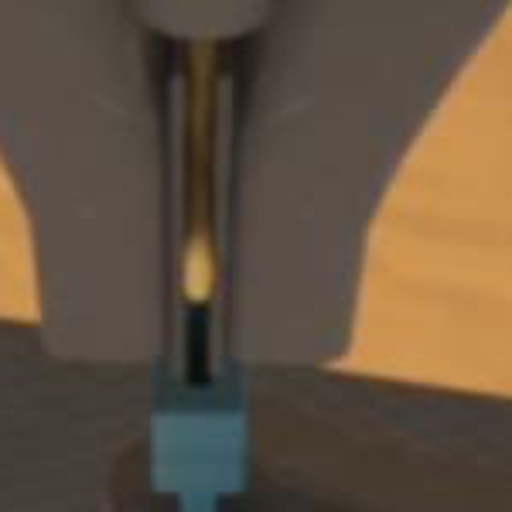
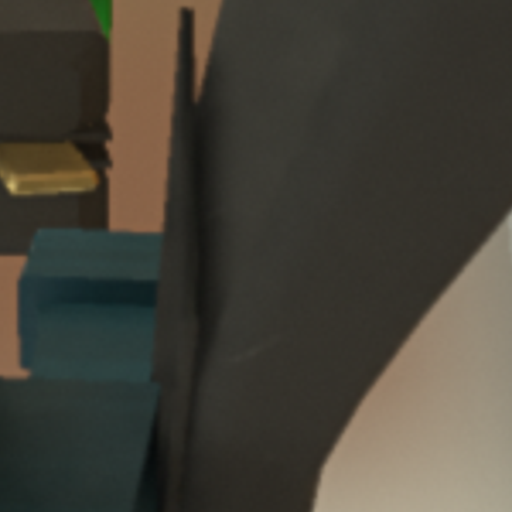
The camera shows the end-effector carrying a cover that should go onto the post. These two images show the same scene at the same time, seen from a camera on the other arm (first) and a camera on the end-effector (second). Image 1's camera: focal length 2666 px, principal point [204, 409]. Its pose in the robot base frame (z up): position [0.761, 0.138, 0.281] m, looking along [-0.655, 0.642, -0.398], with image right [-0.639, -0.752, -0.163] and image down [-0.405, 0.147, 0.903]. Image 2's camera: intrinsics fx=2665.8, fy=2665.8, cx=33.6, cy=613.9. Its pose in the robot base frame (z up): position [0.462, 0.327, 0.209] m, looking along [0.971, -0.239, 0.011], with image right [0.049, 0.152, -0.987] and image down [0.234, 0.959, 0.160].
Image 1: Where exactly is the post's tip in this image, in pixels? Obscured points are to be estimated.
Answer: [198, 248]
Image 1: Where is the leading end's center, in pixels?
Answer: [200, 345]
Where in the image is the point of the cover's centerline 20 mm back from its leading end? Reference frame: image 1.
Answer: [198, 496]
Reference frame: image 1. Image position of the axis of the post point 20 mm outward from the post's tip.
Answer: [197, 338]
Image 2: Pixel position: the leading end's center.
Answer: [123, 276]
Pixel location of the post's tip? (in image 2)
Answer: [54, 184]
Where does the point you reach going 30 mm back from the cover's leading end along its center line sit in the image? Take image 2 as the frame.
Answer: [74, 444]
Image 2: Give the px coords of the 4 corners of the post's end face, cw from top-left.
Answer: [10, 177], [98, 171], [98, 190], [10, 196]
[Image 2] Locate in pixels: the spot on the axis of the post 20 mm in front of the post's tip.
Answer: [116, 270]
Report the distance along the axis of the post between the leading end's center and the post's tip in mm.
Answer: 21.9 mm
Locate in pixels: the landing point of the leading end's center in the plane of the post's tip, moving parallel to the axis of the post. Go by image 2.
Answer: [54, 181]
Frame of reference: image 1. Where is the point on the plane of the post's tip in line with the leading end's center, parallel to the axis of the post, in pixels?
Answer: [202, 248]
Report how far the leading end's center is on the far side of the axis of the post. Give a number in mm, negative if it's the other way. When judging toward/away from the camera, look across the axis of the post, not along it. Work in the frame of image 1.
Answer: 0.0
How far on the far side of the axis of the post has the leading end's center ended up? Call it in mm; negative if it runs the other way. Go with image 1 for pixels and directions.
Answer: 0.0
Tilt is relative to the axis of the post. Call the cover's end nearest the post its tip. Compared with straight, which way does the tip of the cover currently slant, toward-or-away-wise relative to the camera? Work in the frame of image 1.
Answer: Away from the camera
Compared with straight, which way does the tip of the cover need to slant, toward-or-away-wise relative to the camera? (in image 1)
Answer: Toward the camera
